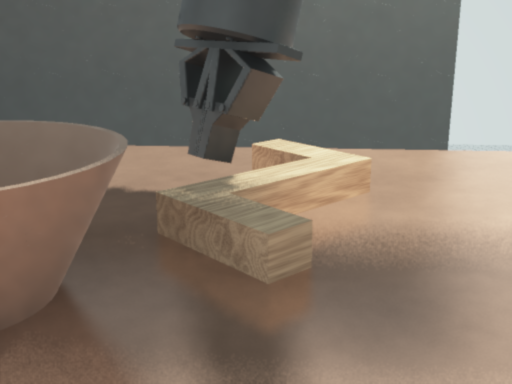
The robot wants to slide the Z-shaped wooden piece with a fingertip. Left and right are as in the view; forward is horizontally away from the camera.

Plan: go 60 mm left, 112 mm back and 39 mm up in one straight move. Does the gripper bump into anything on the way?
Yes
